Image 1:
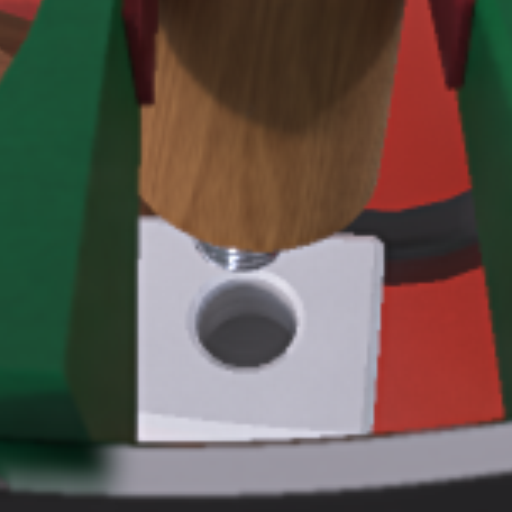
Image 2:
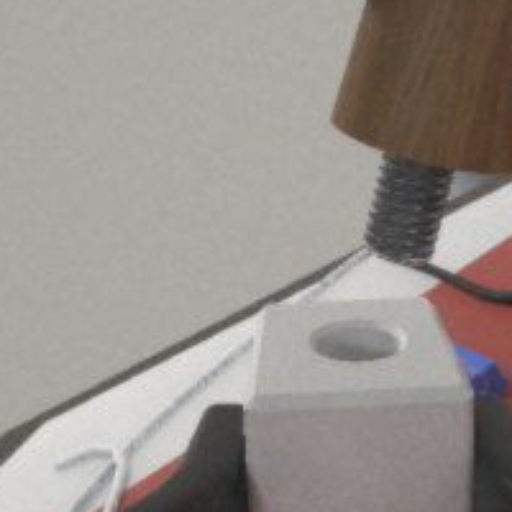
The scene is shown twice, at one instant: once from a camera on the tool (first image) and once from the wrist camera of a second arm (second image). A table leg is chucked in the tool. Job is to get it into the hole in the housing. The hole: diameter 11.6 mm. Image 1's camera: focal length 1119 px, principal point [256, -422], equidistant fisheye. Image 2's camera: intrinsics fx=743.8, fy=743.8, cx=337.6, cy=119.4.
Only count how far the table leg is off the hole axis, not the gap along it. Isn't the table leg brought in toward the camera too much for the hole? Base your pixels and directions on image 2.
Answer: No

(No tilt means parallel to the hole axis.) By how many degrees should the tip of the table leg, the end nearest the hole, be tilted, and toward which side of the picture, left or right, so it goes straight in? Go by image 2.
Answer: 14° to the right

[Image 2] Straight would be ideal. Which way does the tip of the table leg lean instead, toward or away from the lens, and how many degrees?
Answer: Away from the lens, 5°

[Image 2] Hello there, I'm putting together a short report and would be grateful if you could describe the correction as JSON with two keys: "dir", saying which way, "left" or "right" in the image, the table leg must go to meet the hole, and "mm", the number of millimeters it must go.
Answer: {"dir": "left", "mm": 5.5}

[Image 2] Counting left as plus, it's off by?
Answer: -5.5 mm
